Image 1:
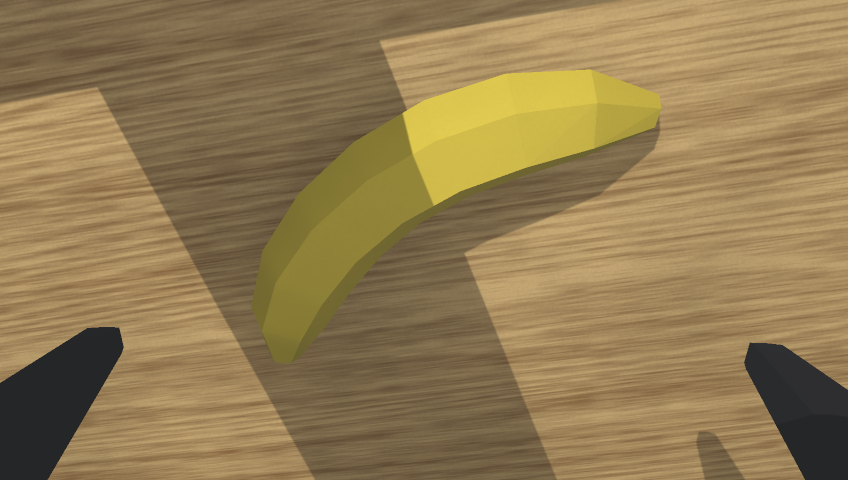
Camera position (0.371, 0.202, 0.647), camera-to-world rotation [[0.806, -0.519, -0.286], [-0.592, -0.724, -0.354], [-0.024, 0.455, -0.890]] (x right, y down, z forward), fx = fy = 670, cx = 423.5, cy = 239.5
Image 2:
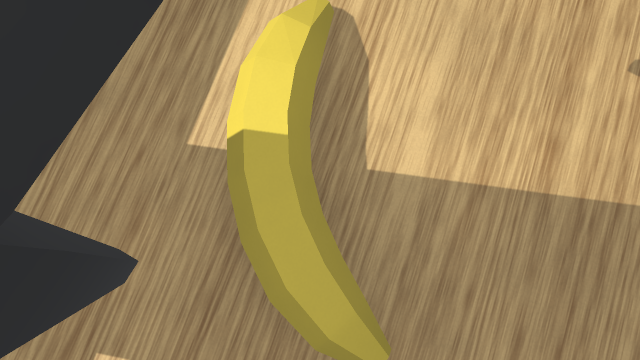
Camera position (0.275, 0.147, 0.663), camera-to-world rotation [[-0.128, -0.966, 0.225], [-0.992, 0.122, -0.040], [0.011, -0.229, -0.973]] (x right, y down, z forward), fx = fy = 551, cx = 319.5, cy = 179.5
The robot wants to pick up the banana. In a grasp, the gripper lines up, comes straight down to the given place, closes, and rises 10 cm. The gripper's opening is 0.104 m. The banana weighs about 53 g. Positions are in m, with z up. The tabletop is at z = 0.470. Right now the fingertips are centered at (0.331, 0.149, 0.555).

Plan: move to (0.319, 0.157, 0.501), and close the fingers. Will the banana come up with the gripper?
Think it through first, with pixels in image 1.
Open fingertips: (161, 208) and (593, 217)
Their height above the table: 0.031 m
Way in: clear.
Between the pads: nothing. They close 0.006 m short of it.
Answer: No.

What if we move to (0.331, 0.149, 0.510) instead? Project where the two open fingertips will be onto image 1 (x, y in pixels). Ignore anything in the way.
(205, 221) and (665, 231)

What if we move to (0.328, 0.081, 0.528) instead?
(374, 466) and (809, 478)
